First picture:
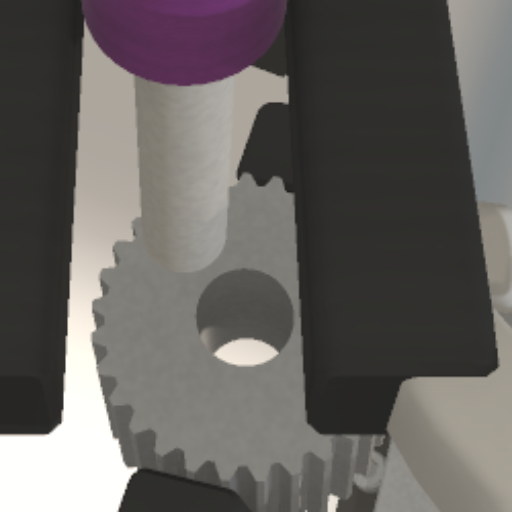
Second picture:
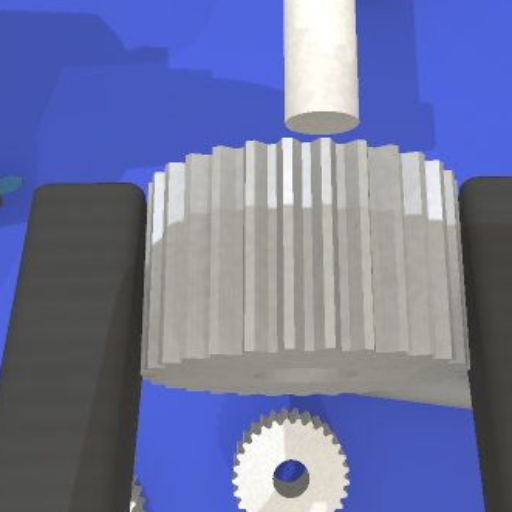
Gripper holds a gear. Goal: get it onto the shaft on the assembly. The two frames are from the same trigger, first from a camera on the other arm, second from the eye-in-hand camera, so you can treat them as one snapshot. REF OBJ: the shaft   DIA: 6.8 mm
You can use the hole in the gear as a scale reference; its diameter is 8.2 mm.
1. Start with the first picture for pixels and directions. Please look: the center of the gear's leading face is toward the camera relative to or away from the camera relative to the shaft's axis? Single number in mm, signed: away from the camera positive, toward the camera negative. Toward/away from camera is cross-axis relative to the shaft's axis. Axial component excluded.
-3
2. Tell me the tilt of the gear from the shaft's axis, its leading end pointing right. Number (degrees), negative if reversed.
-2.6
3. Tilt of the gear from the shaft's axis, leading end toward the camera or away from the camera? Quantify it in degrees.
0.8° away
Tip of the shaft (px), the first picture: (184, 231)
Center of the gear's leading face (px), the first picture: (245, 316)
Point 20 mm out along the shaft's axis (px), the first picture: (184, 326)
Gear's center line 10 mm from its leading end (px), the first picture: (246, 362)
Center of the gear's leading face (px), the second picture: (302, 190)
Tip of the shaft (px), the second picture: (322, 123)
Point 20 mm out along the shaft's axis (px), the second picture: (327, 345)
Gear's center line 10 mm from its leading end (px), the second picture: (304, 309)
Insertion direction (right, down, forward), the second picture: [-0.02, -0.94, 0.34]
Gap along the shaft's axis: 8 mm
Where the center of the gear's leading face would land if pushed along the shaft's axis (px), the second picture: (301, 101)
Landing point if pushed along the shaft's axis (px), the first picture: (248, 277)
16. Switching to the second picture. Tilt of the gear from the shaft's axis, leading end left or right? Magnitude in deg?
0.1° right
